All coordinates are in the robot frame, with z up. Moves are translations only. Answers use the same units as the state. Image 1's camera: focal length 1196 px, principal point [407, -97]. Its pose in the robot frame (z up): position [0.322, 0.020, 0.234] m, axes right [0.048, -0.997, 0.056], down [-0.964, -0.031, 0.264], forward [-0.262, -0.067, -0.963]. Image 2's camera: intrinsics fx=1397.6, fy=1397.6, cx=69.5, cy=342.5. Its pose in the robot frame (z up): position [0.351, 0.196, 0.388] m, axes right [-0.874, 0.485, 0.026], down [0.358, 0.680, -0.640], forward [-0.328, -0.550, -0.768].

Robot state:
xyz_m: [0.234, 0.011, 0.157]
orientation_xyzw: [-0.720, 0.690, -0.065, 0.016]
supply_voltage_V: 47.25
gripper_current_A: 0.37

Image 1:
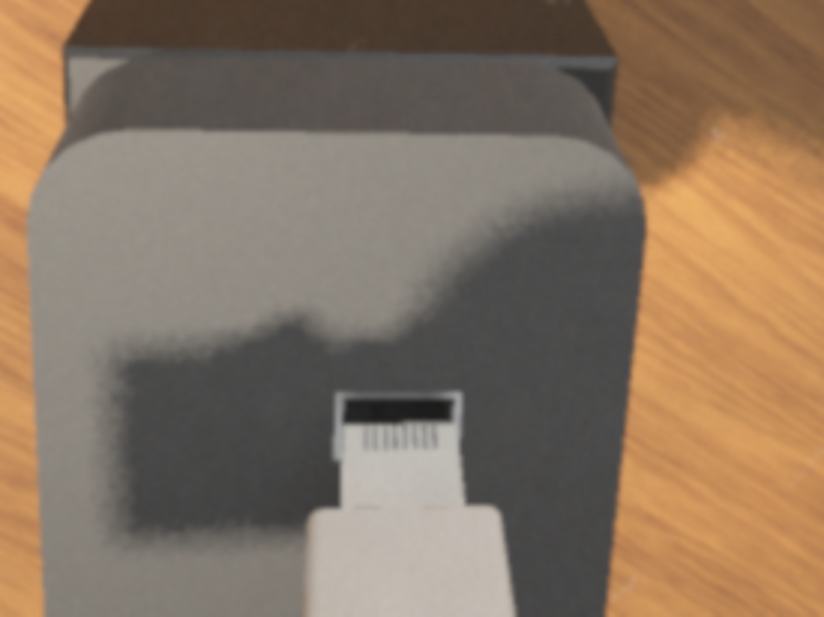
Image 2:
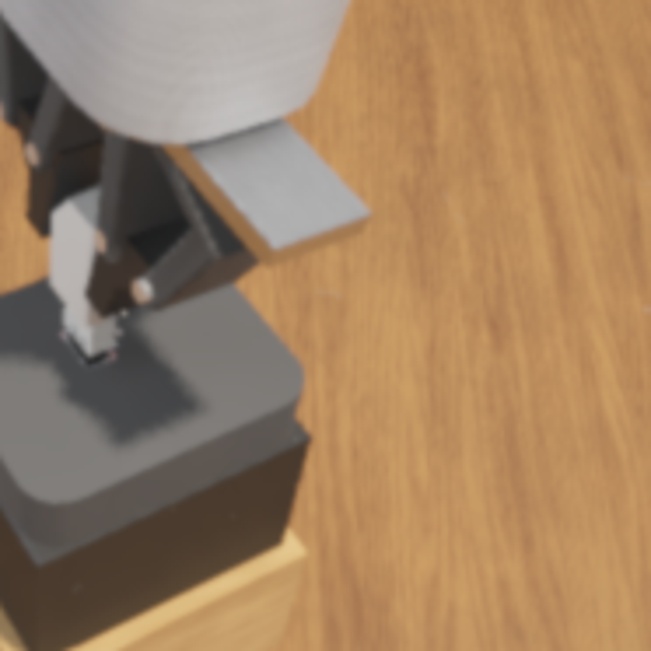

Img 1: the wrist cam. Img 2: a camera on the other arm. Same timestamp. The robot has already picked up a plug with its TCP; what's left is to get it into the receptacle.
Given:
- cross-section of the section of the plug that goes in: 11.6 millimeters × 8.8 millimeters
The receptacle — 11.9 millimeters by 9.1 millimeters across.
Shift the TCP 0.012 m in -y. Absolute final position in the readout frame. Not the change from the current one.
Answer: [0.234, -0.001, 0.157]
